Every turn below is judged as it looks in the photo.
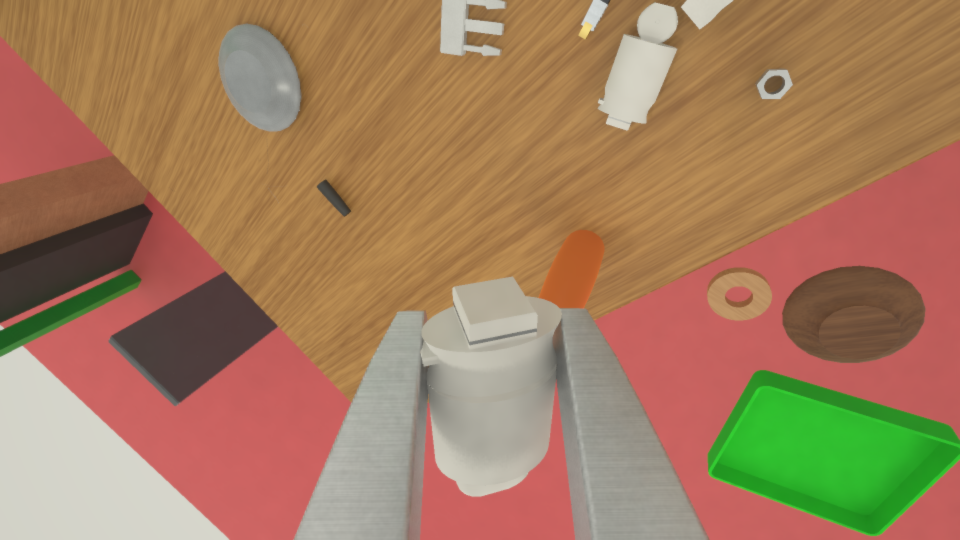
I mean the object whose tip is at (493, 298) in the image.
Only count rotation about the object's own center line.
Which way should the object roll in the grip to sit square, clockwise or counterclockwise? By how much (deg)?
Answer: 16° clockwise
